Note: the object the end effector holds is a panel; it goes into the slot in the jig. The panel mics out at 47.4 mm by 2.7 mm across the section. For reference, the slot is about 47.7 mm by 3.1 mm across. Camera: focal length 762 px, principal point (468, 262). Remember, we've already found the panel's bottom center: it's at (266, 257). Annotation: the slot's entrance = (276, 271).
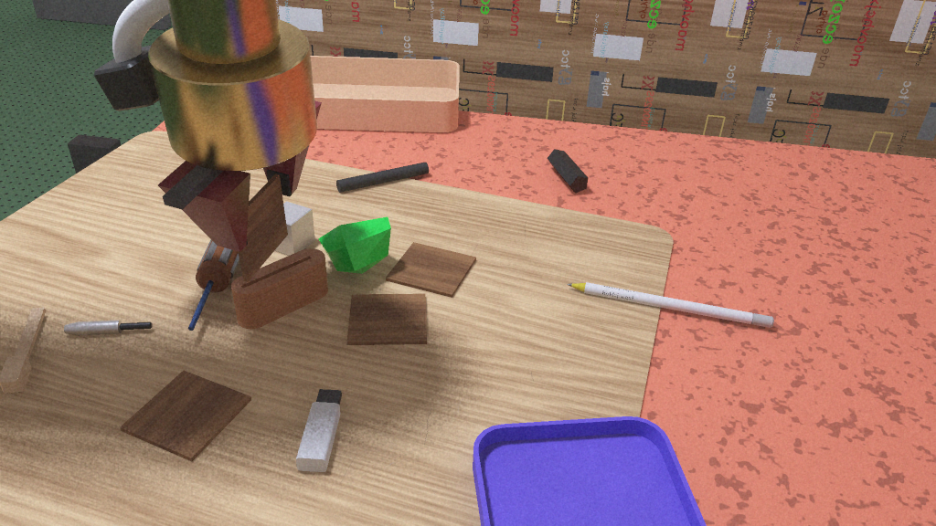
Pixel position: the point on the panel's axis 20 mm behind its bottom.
(262, 232)

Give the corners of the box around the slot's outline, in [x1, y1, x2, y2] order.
[240, 255, 311, 287]

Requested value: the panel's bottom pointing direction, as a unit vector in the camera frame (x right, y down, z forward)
[-0.05, 0.75, 0.66]

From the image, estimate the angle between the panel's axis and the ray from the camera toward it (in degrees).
50

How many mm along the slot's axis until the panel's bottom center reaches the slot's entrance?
7.6 mm

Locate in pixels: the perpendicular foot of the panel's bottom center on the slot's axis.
(275, 261)

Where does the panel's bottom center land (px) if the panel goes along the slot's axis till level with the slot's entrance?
(268, 267)

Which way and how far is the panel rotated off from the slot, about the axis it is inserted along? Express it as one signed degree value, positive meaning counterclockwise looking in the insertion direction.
+28°

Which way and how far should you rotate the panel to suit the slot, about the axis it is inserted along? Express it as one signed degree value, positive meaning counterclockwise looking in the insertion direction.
-28°

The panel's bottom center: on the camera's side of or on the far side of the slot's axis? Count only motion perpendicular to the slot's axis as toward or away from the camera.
Far side

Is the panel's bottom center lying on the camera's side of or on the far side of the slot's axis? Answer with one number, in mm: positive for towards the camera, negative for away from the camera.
-5.5

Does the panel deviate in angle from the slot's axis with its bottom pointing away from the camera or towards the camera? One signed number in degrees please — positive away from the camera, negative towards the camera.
6

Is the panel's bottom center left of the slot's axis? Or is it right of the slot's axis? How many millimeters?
4.8 mm left

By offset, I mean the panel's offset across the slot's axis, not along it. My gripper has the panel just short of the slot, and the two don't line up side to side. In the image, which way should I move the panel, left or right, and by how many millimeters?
Right, 4.8 mm

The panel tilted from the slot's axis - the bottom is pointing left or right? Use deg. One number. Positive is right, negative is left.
1
